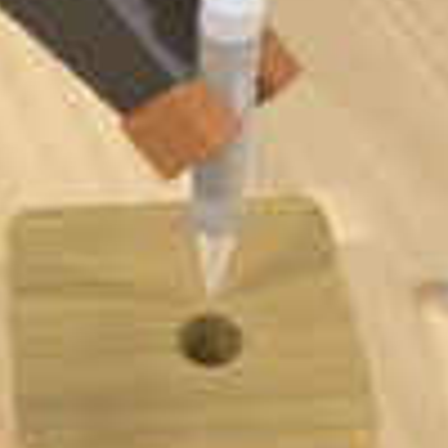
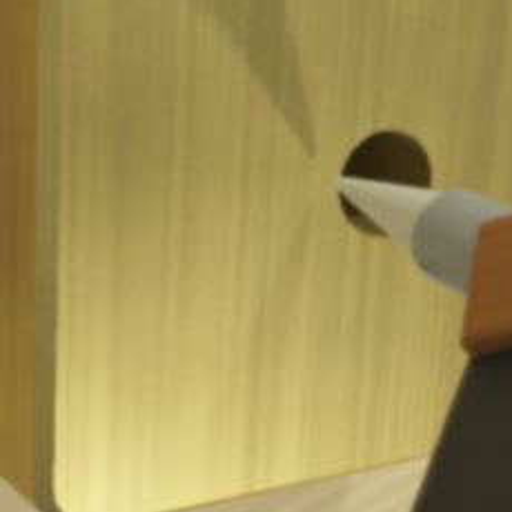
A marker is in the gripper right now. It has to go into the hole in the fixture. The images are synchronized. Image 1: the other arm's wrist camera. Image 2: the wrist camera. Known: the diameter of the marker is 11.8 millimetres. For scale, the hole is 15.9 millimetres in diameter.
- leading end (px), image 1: (211, 295)
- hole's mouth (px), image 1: (210, 340)
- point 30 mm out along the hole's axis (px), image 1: (221, 255)
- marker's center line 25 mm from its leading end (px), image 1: (216, 222)
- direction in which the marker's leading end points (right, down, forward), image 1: [0.00, 0.66, 0.75]
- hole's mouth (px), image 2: (387, 184)
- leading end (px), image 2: (335, 180)
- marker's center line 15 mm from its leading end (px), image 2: (399, 210)
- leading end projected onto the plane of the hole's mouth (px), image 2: (321, 175)
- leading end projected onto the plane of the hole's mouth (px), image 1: (210, 304)
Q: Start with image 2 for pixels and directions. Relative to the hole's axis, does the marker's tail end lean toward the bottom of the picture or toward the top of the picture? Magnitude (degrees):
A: down, 2 deg
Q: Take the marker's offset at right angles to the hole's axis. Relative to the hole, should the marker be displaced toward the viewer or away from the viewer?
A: Away from the viewer
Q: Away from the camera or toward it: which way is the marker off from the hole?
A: toward
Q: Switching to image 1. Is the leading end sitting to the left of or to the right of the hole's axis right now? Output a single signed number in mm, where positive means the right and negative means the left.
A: -1.1
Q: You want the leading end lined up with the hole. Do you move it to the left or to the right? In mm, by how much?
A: right, 1.1 mm
